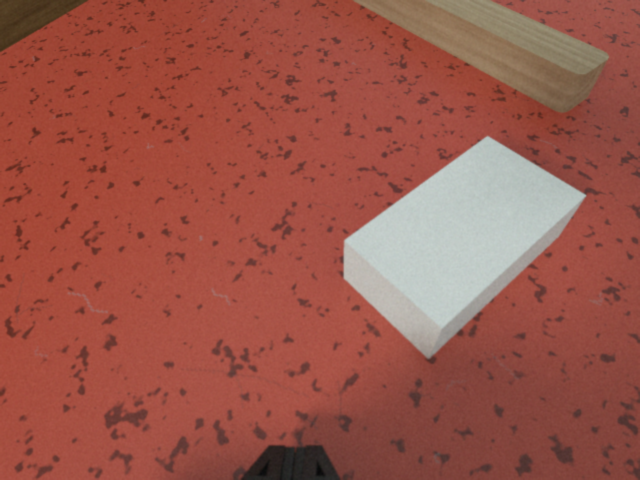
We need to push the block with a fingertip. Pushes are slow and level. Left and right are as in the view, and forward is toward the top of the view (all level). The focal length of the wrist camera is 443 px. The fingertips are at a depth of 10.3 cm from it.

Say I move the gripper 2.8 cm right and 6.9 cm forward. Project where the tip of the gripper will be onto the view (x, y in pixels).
(390, 226)

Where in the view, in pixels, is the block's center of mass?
(460, 238)

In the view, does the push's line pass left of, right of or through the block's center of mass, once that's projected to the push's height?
Left of it

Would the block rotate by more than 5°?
Yes.

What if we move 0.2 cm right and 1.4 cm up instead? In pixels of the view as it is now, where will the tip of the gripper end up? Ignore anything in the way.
(301, 451)

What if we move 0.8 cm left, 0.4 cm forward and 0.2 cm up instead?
(263, 446)
